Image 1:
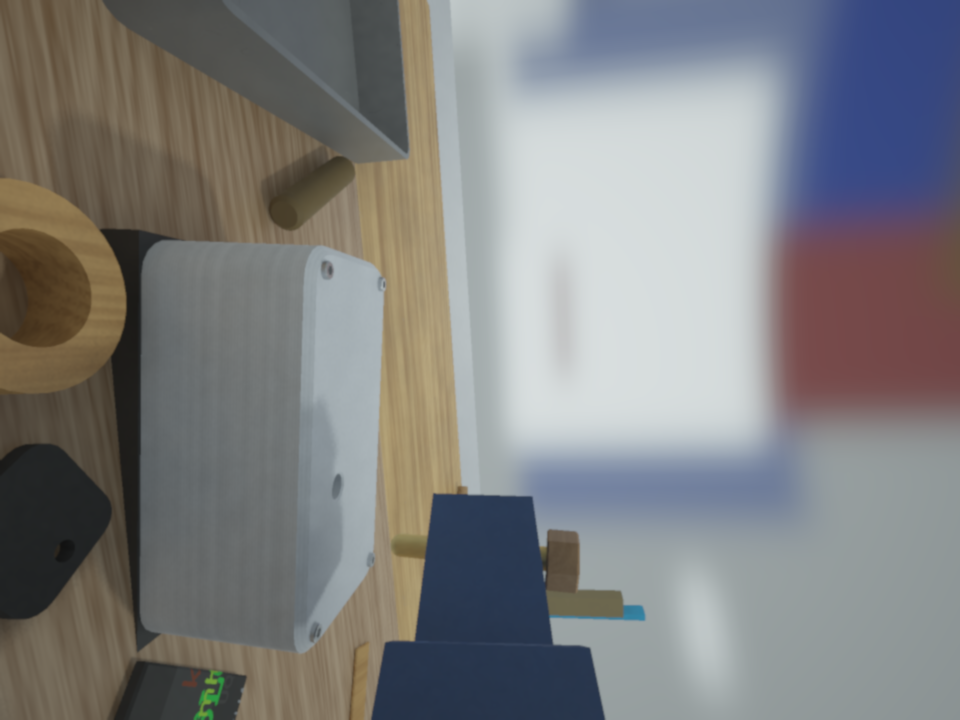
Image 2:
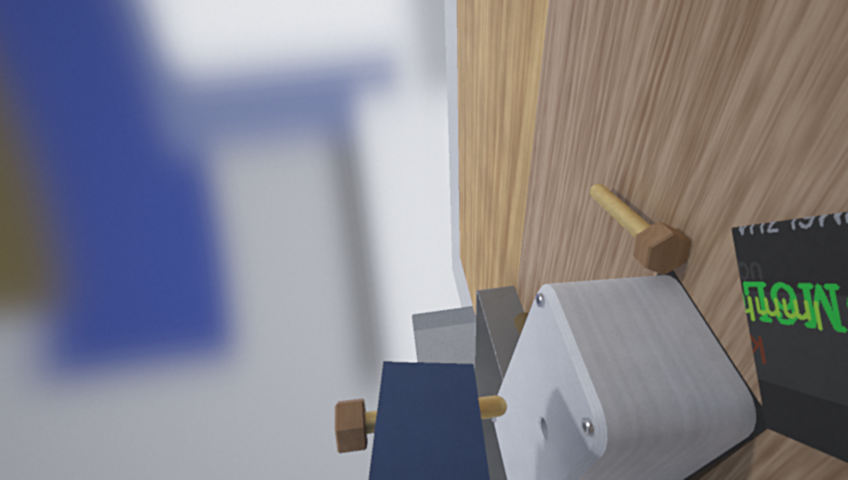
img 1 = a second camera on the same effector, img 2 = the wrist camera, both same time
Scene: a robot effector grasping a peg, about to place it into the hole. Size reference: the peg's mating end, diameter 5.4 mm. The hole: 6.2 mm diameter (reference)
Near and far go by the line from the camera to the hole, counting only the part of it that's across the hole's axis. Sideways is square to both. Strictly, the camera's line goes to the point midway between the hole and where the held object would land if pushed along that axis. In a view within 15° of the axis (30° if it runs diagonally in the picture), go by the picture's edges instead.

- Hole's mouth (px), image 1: (338, 486)
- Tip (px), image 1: (391, 543)
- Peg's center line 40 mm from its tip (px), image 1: (556, 559)
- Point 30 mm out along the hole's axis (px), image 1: (461, 498)
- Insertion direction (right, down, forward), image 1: [-0.99, -0.06, 0.13]
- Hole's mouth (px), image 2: (543, 428)
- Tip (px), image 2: (506, 404)
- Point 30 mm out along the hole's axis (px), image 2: (441, 440)
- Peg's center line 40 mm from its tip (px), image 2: (356, 424)
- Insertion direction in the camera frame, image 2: [0.99, -0.06, 0.13]
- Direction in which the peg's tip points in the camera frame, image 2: [0.99, -0.08, 0.12]
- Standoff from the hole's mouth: 13 mm
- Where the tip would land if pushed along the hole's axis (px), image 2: (552, 399)
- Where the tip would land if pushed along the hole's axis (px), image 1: (340, 538)
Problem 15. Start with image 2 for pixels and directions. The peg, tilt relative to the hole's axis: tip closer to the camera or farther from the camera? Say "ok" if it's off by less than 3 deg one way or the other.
ok
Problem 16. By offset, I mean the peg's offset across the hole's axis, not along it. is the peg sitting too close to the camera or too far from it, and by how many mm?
too close to the camera, 12 mm
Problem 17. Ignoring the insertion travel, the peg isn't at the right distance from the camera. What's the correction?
Move it farther from the camera.
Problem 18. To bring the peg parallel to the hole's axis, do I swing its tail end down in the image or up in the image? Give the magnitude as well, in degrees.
Up, 1 deg
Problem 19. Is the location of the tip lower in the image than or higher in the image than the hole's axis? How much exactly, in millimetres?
Higher, 7 mm
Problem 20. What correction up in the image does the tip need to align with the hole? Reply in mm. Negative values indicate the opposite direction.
-7
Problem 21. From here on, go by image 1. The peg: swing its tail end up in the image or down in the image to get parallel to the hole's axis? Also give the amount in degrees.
Down, 1 deg
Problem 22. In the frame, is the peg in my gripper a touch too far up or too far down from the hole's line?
down
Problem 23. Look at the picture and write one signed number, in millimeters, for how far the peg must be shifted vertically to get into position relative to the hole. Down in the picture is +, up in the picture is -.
-12 mm
